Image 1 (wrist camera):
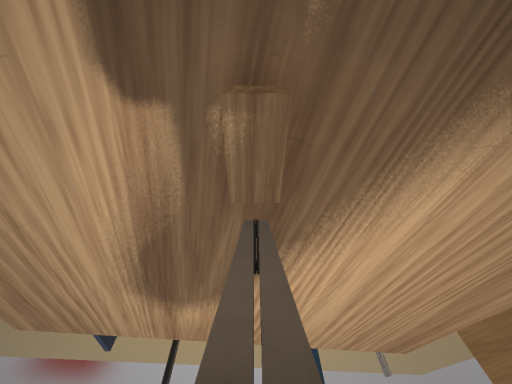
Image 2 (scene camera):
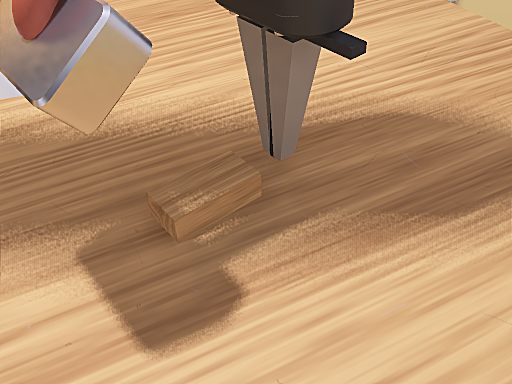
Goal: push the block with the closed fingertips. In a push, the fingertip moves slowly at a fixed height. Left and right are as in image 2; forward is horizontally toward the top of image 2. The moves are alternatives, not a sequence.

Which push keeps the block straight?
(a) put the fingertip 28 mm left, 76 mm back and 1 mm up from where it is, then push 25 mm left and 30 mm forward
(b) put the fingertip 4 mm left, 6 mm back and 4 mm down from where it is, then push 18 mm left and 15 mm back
(b)

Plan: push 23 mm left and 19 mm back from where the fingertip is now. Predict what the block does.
It slides along with almost no turn.

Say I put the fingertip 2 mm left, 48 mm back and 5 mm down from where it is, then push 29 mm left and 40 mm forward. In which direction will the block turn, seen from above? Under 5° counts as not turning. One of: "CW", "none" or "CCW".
CCW
